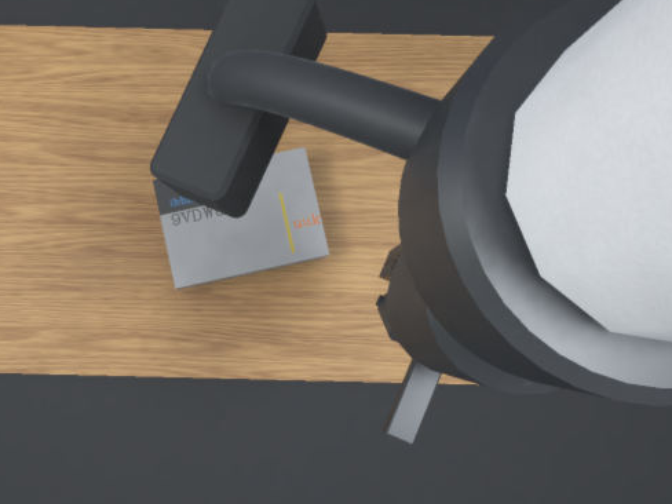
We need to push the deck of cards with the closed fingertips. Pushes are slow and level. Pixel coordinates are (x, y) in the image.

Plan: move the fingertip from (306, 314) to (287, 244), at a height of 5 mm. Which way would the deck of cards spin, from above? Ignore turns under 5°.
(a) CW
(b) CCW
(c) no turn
b
